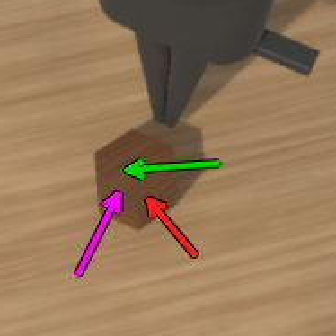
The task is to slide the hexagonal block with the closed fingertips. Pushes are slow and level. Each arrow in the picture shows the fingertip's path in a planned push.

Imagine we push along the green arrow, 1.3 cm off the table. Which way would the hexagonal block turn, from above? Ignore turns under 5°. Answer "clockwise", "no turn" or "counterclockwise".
counterclockwise
